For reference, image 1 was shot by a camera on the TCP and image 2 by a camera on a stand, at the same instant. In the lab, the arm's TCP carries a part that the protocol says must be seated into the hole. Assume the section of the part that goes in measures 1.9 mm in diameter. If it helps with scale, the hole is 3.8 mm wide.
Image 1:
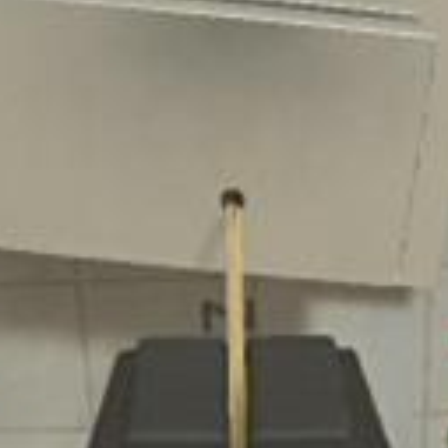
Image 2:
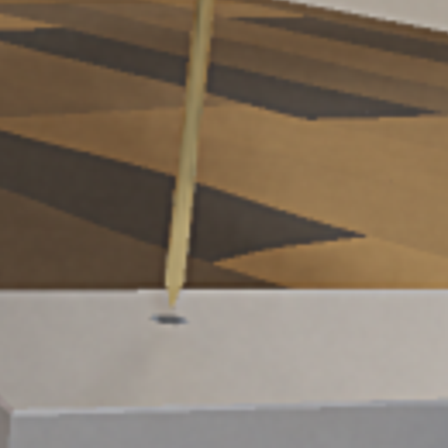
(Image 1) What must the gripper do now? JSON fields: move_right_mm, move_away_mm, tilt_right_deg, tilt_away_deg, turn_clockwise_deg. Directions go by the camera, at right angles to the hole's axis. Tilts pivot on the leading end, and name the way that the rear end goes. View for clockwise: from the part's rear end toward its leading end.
{"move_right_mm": 0.0, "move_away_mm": 0.2, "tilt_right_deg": 0, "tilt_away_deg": 0, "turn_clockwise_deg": 0}
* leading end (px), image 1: (232, 203)
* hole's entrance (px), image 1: (232, 200)
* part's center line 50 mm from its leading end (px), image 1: (236, 378)
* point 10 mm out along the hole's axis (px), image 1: (232, 227)
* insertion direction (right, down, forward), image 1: [-0.01, -0.27, 0.96]
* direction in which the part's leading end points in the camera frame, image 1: [-0.02, -0.27, 0.96]
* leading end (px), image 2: (171, 307)
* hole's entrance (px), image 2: (169, 319)
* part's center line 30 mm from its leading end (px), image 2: (204, 4)
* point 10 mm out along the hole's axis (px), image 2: (180, 222)
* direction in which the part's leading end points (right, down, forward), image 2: [-0.09, 0.94, 0.33]
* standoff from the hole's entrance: 1.3 mm
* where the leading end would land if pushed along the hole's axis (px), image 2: (170, 320)
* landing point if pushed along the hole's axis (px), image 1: (232, 199)
